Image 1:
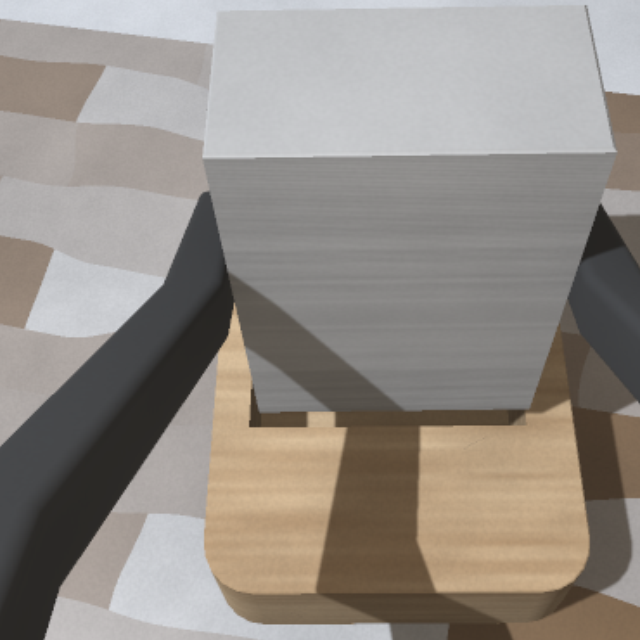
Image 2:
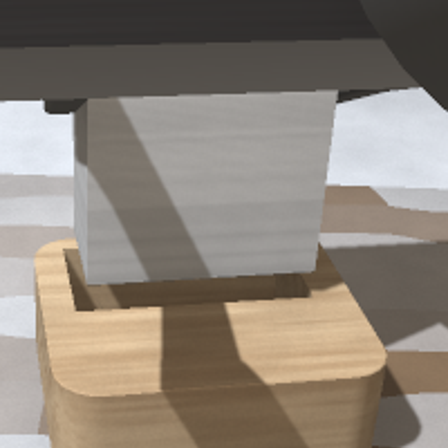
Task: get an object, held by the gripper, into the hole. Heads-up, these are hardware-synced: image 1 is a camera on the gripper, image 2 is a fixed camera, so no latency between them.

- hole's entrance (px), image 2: (184, 272)
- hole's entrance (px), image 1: (385, 359)
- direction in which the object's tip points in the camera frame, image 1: [0.02, 0.57, 0.82]
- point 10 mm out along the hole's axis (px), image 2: (186, 238)
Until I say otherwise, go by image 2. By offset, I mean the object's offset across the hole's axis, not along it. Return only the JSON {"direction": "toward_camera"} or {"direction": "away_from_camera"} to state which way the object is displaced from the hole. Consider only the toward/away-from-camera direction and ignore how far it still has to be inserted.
{"direction": "toward_camera"}
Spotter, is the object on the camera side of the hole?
Yes
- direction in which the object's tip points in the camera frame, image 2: [-0.03, 0.85, 0.53]
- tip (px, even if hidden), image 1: (391, 350)
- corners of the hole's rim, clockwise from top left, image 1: (256, 299), (512, 296), (526, 425), (249, 427)
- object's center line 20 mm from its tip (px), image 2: (195, 180)
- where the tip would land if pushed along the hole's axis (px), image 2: (189, 273)
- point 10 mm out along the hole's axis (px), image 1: (386, 339)
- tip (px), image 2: (191, 251)
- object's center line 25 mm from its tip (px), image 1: (394, 293)
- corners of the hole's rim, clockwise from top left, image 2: (62, 248), (280, 237), (313, 297), (75, 311)
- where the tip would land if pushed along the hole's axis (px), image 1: (391, 363)
